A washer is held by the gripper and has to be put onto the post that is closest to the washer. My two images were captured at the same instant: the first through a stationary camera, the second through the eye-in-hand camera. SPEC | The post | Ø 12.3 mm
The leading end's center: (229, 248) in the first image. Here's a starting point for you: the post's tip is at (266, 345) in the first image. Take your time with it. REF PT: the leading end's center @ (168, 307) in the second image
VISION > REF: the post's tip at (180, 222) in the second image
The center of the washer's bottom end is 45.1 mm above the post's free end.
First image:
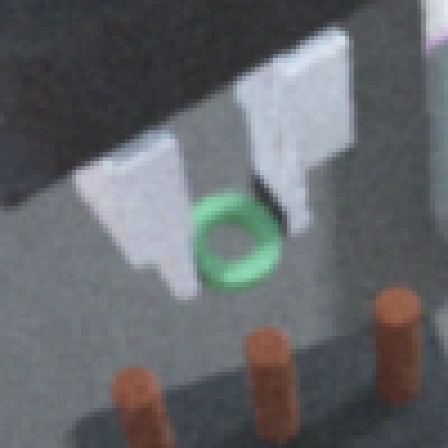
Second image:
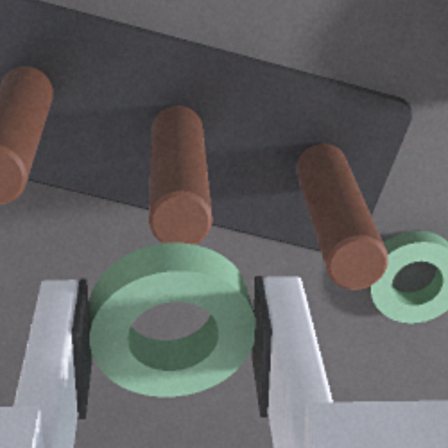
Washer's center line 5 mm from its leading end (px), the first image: (230, 240)
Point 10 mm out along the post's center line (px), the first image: (263, 329)
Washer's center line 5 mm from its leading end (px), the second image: (172, 329)
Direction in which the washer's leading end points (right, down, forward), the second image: [-0.09, -0.64, 0.77]
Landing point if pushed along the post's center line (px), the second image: (167, 184)
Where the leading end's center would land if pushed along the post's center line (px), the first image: (242, 329)

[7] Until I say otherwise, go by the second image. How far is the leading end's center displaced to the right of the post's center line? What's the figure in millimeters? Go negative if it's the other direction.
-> -2.3

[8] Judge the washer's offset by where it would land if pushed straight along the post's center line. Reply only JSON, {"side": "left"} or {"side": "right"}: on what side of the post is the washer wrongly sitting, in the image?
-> {"side": "left"}

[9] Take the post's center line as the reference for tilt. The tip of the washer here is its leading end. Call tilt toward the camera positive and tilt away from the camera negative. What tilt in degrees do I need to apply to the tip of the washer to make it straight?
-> -9.1°

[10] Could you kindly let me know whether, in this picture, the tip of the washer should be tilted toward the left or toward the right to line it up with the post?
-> The tip should be tilted toward the right.

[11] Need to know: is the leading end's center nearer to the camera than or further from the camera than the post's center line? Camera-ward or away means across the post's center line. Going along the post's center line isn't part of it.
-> Nearer
